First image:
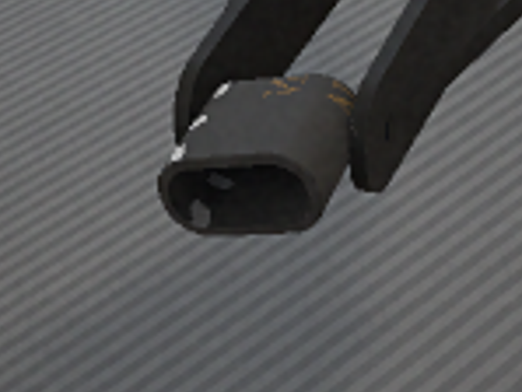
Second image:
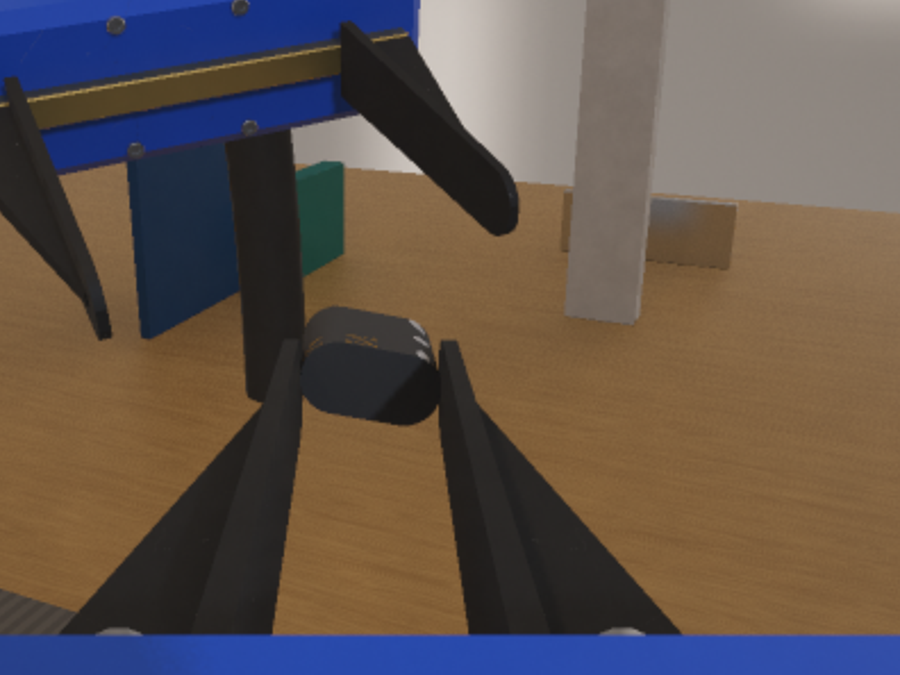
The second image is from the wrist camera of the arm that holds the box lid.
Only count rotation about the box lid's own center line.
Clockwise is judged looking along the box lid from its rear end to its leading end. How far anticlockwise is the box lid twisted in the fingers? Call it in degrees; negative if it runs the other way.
-12

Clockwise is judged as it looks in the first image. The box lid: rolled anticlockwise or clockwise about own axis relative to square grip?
anticlockwise

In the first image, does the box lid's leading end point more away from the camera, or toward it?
toward
